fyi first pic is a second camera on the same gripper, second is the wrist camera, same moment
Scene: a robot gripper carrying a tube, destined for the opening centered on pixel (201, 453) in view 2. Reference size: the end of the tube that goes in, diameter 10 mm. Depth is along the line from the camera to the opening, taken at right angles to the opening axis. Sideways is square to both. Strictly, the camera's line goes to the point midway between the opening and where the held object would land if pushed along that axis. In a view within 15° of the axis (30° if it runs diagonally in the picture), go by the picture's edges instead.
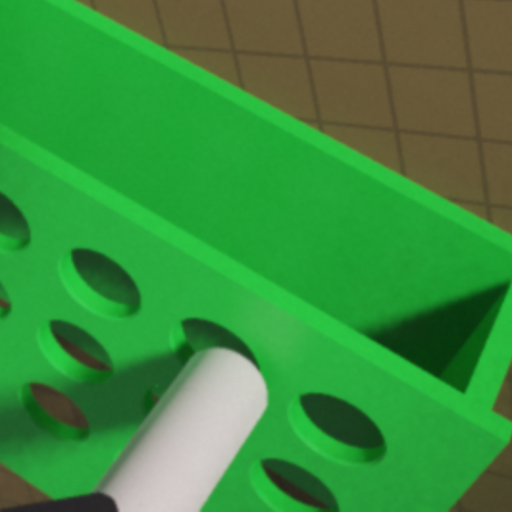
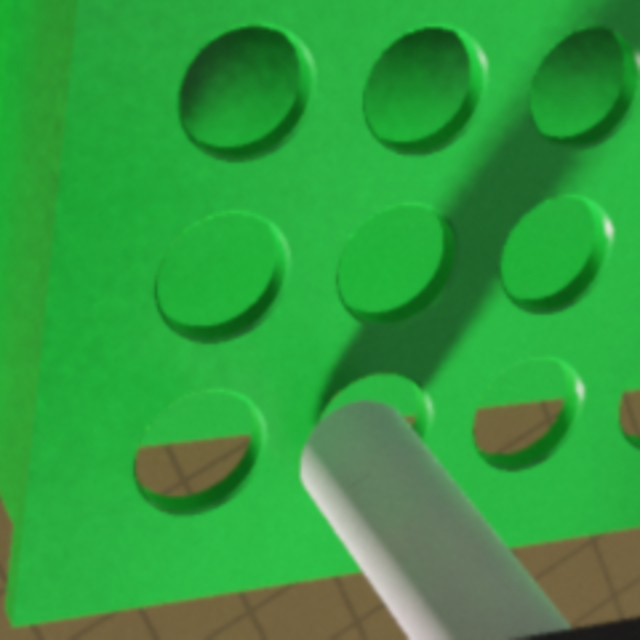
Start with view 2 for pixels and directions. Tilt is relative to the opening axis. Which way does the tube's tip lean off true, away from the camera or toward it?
Toward

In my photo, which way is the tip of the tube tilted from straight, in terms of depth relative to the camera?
Toward the camera

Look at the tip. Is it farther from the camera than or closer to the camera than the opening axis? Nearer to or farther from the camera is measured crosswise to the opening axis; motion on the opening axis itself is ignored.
Farther

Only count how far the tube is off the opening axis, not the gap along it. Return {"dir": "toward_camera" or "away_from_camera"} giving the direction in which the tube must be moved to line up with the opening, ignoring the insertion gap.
{"dir": "toward_camera"}
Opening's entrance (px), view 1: (336, 430)
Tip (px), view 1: (230, 379)
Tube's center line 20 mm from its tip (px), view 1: (148, 496)
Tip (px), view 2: (349, 445)
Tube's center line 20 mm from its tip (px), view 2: (463, 597)
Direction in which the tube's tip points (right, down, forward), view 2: [-0.49, -0.39, 0.78]
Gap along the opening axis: 1.7 mm
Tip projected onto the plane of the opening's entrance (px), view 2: (342, 435)
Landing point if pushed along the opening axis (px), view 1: (236, 369)
